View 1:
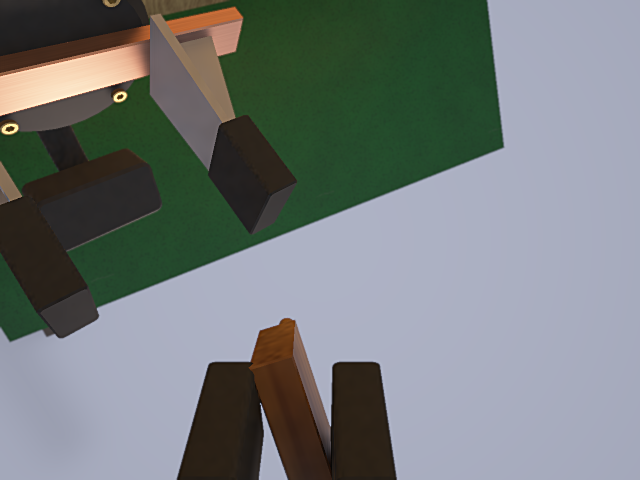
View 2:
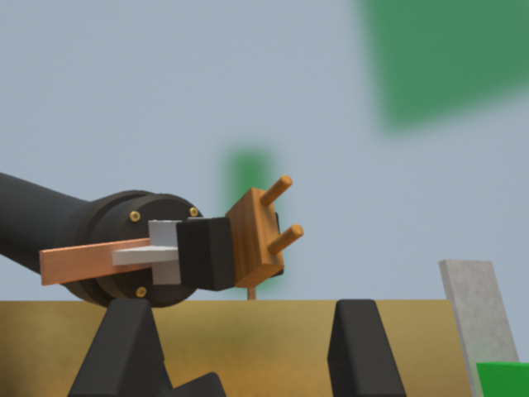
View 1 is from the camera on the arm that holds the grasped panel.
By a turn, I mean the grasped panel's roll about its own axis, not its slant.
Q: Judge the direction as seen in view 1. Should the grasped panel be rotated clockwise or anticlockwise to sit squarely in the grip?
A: Clockwise
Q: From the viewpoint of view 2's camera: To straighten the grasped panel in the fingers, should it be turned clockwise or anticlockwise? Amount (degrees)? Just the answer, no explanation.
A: 17° anticlockwise
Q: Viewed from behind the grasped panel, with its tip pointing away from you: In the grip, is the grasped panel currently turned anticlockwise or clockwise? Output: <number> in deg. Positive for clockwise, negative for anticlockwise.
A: -17
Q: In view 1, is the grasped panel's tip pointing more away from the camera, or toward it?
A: Away
